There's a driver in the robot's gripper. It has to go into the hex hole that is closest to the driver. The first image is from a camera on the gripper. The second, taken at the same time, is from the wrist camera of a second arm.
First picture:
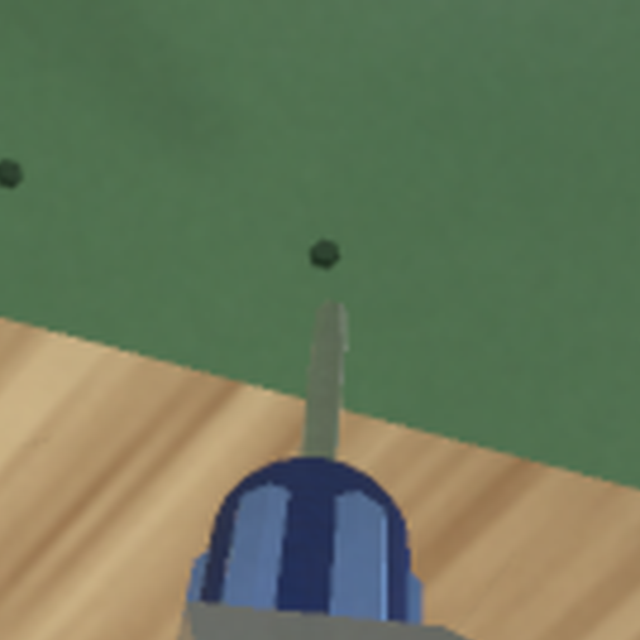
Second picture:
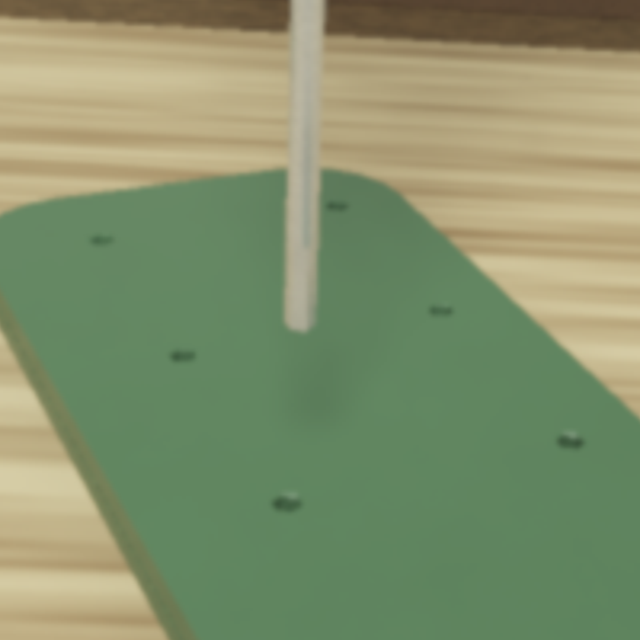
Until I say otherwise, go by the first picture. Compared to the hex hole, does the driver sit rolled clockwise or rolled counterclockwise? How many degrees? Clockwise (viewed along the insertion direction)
Can't tell exactly from this view: probably between 23° clockwise and 15° counterclockwise. I'd look again from closer, or from another side.
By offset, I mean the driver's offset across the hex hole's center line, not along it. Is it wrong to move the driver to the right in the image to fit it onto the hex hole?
Yes
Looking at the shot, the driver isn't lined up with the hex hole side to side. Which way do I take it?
Left
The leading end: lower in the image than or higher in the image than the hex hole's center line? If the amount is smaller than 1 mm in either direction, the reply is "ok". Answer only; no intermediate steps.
ok
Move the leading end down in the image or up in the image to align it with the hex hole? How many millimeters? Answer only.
Up, 0.1 mm
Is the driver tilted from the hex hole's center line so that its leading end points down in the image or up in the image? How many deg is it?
Up, 1°
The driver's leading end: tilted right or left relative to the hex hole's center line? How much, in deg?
Left, 3°
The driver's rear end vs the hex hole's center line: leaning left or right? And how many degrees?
Right, 3°
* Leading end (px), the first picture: (331, 314)
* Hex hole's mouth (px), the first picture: (323, 254)
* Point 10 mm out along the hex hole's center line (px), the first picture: (316, 277)
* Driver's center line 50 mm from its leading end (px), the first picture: (314, 490)
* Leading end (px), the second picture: (300, 325)
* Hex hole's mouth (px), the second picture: (287, 502)
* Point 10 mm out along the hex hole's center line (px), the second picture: (287, 426)
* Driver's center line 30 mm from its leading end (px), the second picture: (306, 57)
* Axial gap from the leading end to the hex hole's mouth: 23.7 mm
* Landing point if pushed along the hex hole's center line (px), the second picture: (298, 514)
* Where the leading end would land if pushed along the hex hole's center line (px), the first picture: (347, 256)
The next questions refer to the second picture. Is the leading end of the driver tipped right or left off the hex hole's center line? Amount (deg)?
Left, 1°
